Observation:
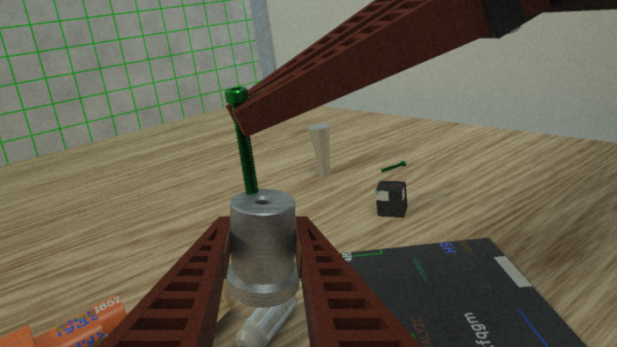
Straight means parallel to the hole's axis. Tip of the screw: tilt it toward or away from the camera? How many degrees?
Toward, 4°
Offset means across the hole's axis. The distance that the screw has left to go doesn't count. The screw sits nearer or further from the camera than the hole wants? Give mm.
Further, 5 mm.
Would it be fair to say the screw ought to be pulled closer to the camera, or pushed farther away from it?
pulled
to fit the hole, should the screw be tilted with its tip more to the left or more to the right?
left
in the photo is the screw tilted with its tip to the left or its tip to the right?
right
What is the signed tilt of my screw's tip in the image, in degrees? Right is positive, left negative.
8°
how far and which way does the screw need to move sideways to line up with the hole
3 mm right
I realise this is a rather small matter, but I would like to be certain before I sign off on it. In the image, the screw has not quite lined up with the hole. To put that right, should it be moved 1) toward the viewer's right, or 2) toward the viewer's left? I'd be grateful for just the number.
1
